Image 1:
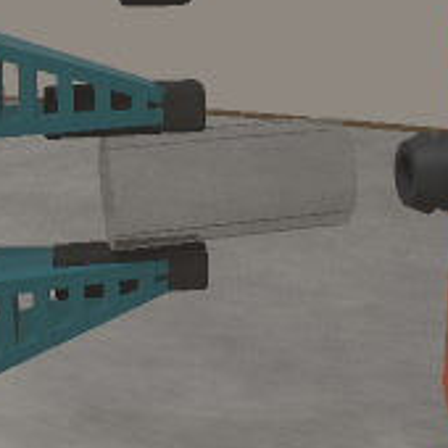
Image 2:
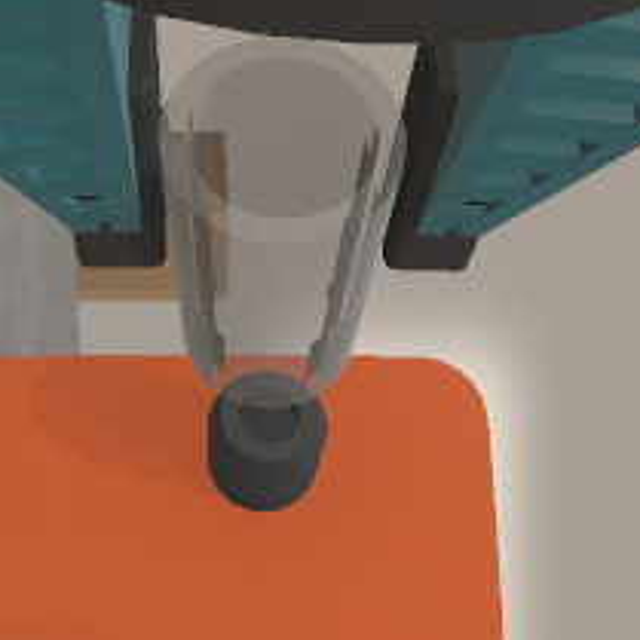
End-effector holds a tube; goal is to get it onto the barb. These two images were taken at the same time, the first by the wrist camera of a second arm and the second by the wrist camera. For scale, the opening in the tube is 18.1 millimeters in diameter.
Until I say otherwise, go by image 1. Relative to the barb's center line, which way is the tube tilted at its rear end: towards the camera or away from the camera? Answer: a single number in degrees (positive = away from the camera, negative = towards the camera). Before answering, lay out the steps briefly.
If it were straight, the tube would be seen about 73° from end-on
It's seen about 70° from end-on
Its rear end leans 73 - 70 = 3° towards the camera, so its leading end points away from the camera
So: -3

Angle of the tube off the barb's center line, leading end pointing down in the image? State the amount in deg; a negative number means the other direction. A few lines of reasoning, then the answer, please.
Leading end at [337, 170]
30 mm back along its center line: [199, 183]
If it were straight, that would be at [197, 177]
The difference has a component of 5.9 px down in the image
At about 4.88 px/mm, that's 5.9 / 4.88 = 1.2 mm
Its rear end leans asin(1.2 / 30) = 2° that way, so its leading end points up in the image
So: -2

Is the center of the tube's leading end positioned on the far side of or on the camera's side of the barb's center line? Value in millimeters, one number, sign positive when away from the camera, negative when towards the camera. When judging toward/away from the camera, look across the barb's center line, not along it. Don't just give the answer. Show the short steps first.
Image 1: leading end at [337, 170], barb at [405, 173]
Image 2: leading end at [268, 327], barb at [269, 415]
Let g be the gap along the axis, d the offset away from image 1's camera, and s the offset downward in image 1
s ≈ -1.4 mm
In image 1 it looks 14.4 mm out along the axis: 0.94 g + 0.35 d = 14.4
In image 2 it looks 11.8 mm out along the axis: 0.36 g + 0.86 d - 0.36 s = 11.8
Solving: g = 12.4 mm, d = 8.0 mm
So: +8.0
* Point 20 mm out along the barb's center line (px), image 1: [313, 178]
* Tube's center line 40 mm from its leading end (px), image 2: [279, 181]
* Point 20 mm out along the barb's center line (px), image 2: [277, 357]
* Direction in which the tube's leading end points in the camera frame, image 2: [0.02, 0.20, 0.98]
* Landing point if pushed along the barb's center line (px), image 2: [264, 364]
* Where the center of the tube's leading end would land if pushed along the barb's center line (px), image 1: [392, 167]
